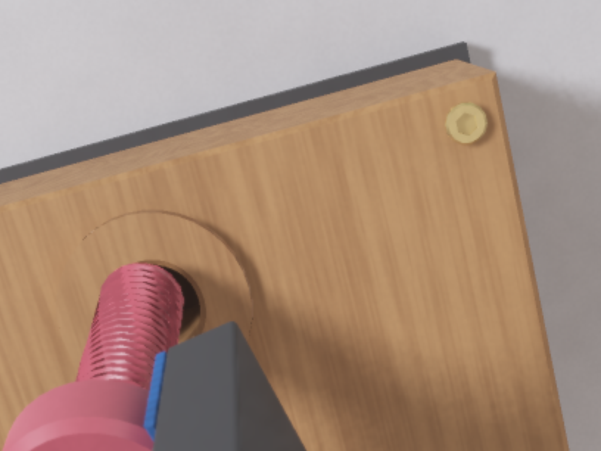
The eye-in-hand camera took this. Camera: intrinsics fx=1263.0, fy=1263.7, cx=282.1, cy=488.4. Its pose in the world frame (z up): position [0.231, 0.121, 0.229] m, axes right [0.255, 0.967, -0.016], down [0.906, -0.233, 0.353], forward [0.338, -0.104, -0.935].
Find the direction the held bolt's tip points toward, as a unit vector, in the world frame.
[-0.22, 0.04, -0.97]
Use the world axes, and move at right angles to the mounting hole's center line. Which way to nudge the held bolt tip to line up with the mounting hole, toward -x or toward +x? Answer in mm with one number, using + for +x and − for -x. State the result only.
2.8
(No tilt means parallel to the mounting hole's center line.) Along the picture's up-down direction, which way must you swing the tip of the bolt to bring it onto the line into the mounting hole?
Downward
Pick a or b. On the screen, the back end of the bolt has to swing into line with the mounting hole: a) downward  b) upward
b
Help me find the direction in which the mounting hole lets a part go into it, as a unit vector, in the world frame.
[0.00, 0.00, -1.00]
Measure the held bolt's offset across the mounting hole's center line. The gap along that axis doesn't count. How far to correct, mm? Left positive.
-1.1 mm
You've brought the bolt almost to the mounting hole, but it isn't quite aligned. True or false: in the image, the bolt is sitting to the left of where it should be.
True
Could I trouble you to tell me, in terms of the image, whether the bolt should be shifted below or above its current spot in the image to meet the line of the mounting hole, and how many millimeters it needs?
Below, 2.6 mm
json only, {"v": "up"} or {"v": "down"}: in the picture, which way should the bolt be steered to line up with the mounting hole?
{"v": "down"}
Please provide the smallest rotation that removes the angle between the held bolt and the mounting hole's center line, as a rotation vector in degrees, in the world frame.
[-2, -13, 0]
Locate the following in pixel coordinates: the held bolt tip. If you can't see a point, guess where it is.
(142, 299)
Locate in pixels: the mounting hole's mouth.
(154, 311)
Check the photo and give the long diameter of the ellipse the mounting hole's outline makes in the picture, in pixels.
93
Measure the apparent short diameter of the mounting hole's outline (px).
88
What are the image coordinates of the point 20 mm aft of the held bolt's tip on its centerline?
(127, 368)
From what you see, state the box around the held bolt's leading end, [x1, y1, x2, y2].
[101, 262, 183, 336]
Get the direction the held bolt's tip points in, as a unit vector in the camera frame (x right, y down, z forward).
[0.00, -0.56, 0.83]
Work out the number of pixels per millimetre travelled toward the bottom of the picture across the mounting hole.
6.9
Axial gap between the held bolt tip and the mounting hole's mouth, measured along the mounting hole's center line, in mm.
Can't tell exactly when looking along the axis: probably 0 to 14 mm. A look from the side would settle it.
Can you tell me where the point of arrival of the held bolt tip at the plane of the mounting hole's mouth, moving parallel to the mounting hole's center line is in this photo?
(145, 293)
